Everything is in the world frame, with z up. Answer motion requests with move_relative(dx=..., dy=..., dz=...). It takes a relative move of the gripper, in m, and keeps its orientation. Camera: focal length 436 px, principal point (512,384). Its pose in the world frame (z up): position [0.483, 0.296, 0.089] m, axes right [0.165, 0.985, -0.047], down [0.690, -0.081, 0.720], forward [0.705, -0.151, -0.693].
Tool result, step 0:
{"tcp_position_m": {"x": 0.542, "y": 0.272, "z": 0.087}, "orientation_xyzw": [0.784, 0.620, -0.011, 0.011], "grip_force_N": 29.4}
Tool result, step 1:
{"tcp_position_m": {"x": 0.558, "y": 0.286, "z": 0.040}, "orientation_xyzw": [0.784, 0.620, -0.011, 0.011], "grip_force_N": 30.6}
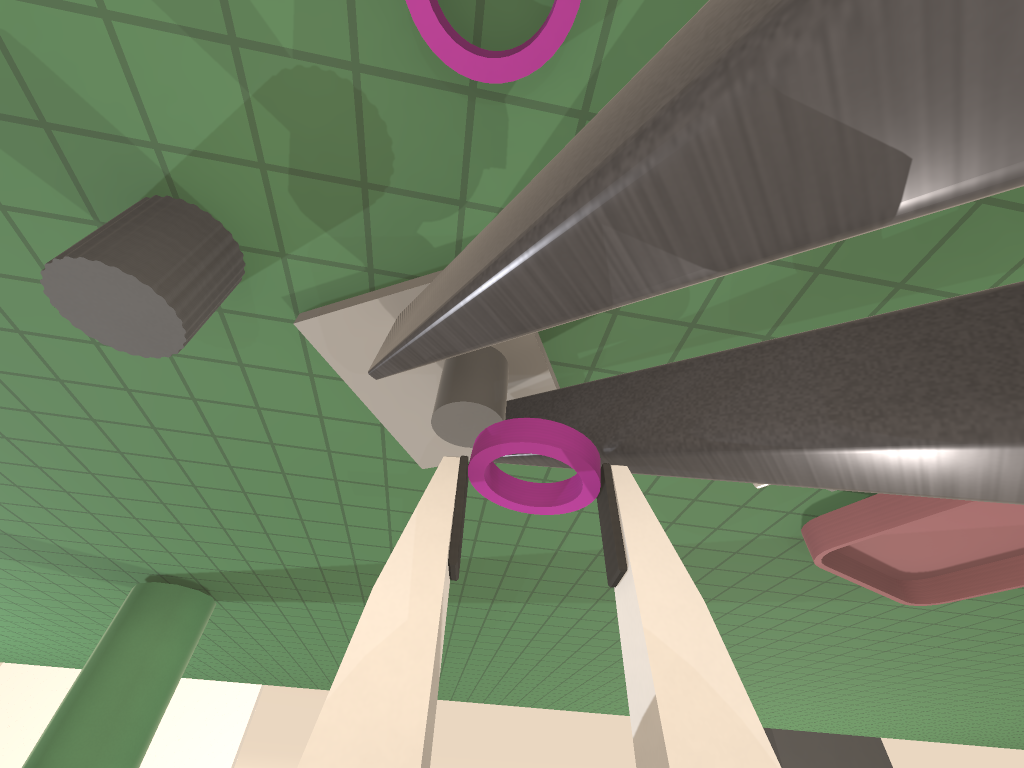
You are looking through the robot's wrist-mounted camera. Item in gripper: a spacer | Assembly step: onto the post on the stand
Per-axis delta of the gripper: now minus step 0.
{"x": 0.016, "y": 0.014, "z": -0.047}
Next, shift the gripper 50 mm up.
move_relative(dx=0.000, dy=0.000, dz=0.050)
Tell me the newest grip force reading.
30.6 N
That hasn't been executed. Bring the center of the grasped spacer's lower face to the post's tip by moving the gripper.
move_relative(dx=0.004, dy=-0.017, dz=-0.013)
